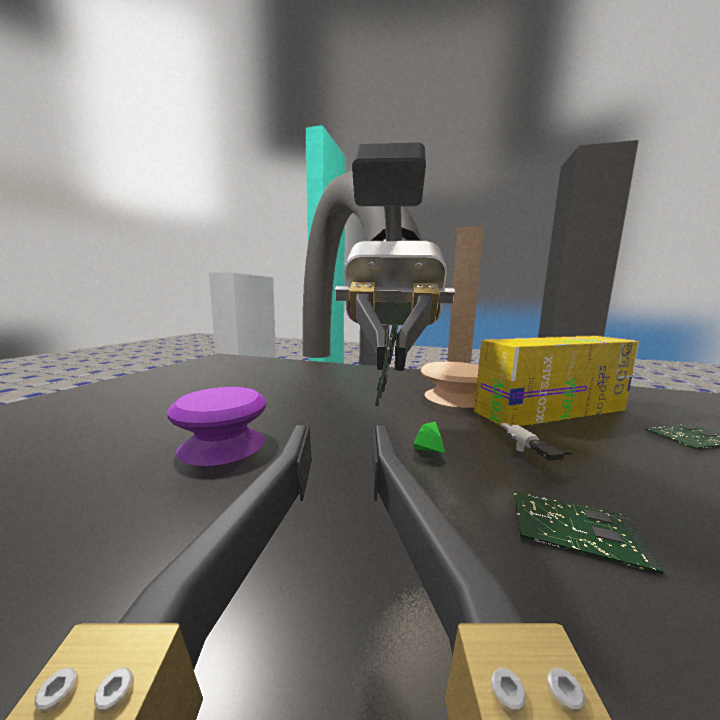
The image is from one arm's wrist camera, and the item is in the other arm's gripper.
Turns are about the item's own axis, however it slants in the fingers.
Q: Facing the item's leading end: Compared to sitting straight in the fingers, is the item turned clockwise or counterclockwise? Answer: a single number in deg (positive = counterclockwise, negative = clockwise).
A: -10
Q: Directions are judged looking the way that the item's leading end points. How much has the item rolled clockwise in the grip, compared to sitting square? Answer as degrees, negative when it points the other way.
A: -10
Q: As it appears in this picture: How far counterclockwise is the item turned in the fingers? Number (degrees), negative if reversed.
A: -10
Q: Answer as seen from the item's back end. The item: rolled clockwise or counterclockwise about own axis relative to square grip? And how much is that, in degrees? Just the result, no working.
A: 10° counterclockwise
